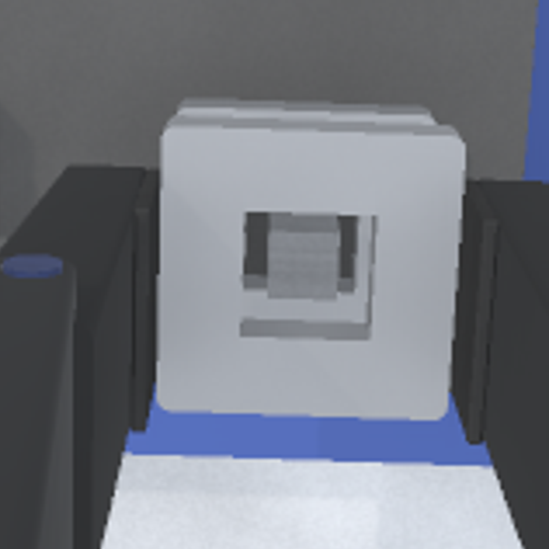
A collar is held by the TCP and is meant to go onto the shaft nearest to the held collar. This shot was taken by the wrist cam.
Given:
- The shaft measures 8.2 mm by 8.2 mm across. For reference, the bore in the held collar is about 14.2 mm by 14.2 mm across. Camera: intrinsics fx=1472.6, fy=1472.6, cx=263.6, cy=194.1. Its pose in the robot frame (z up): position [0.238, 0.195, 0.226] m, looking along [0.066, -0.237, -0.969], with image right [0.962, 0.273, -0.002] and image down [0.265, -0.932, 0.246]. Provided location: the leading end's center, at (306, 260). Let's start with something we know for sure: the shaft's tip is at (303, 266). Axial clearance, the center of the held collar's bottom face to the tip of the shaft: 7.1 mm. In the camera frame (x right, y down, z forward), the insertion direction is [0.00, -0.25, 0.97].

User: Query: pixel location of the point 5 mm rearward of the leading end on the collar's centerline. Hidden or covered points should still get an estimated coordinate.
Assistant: (307, 273)

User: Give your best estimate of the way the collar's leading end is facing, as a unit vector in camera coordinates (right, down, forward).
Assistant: [0.00, -0.25, 0.97]

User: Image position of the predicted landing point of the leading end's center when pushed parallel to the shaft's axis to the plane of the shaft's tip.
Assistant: (304, 243)

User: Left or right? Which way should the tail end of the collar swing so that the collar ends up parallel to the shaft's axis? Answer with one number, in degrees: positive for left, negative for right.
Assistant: 0

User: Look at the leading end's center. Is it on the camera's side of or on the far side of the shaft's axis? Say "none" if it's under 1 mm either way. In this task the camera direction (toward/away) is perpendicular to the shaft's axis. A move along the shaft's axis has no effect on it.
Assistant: camera's side

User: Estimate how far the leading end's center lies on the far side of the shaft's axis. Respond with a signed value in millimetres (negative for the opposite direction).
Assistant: -3

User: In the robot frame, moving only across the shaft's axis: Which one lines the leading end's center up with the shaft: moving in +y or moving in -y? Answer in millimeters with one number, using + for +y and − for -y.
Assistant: -3

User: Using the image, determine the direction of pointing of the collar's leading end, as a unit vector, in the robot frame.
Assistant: [0.00, 0.00, -1.00]

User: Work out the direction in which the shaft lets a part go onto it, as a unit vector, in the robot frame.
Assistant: [0.00, 0.00, -1.00]
